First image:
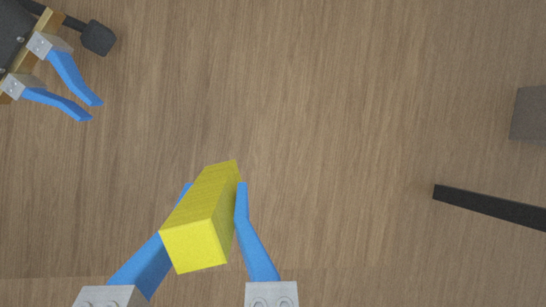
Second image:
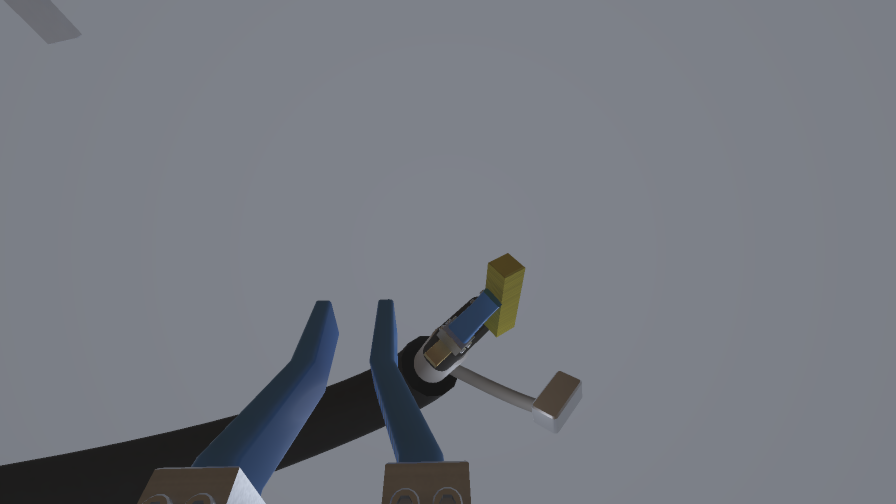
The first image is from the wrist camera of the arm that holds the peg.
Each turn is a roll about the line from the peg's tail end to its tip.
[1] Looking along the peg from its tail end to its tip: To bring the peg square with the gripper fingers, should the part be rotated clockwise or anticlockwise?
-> clockwise
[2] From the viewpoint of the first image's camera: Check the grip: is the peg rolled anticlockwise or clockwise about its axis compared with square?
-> anticlockwise
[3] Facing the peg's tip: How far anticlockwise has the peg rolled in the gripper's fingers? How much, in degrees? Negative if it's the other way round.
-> -14
